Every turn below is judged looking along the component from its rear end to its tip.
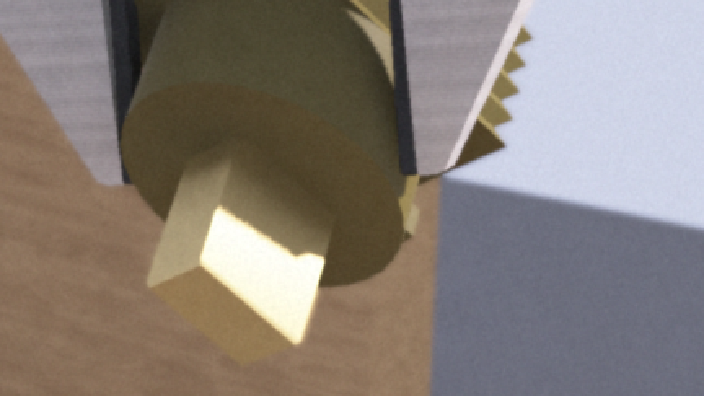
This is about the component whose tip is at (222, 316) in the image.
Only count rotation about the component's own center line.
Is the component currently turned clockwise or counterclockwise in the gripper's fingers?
Clockwise
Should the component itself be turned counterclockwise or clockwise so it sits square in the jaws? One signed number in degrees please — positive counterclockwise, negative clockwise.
28
